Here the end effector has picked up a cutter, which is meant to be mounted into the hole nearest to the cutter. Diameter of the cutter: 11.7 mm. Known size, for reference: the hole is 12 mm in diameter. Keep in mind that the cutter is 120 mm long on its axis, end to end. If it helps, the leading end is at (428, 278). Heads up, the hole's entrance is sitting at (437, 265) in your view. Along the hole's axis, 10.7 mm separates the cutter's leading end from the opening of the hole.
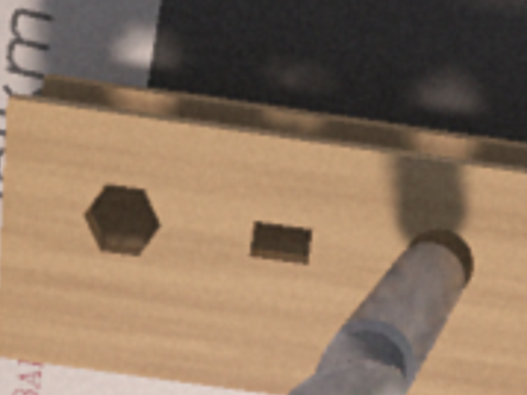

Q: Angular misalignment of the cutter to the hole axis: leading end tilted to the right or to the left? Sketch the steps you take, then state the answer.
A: Leading end at (428, 278)
50 mm back along its center line: (374, 359)
If it were straight, that would be at (447, 369)
The difference has a component of 73.7 px to the left
At about 7.82 px/mm, that's 73.7 / 7.82 = 9.4 mm
Its tail end leans asin(9.4 / 50) = 11° that way, so its leading end points to the right
Answer: right
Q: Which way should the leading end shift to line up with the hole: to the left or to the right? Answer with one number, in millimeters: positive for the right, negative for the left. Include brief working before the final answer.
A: Leading end at (428, 278), hole at (437, 265)
Gap along the axis ≈ 10.7 mm
Pushed straight in, it lands at (425, 263)
Its miss has a component of 12.5 px to the left
Scale that way ≈ 6.06 px/mm
Offset = 12.5 / 6.06 = 2.1 mm
Answer: 2.1
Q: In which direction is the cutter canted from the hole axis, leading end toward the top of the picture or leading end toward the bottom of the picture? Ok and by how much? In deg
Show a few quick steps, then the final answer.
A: Leading end at (428, 278)
50 mm back along its center line: (374, 359)
If it were straight, that would be at (447, 369)
The difference has a component of 8.3 px toward the top of the picture
At about 7.57 px/mm, that's 8.3 / 7.57 = 1.1 mm
Its tail end leans asin(1.1 / 50) = 1° that way, so its leading end points toward the bottom of the picture
Answer: down, 1 degree
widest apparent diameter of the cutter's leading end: 59 px
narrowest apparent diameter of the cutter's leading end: 58 px
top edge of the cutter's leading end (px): (429, 248)
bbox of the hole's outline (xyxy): [401, 229, 474, 300]
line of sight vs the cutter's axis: 14 degrees
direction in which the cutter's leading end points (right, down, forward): [0.19, -0.38, 0.91]
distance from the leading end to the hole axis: 2.1 mm
